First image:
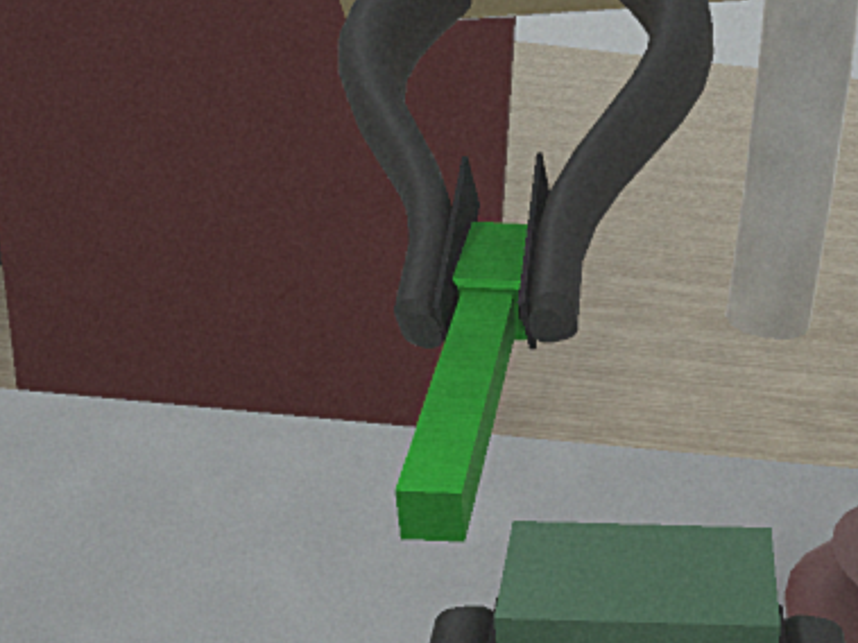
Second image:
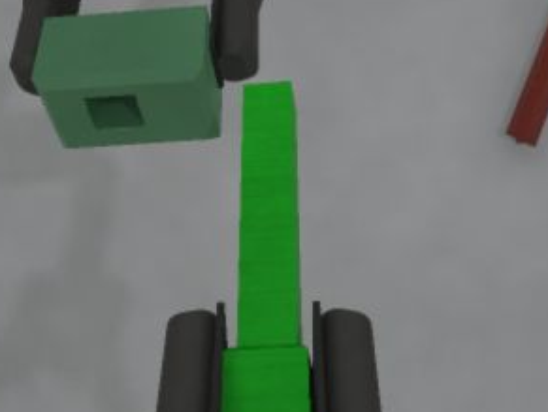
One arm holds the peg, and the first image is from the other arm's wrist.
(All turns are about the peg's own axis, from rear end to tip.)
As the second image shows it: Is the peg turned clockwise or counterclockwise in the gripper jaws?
Counterclockwise
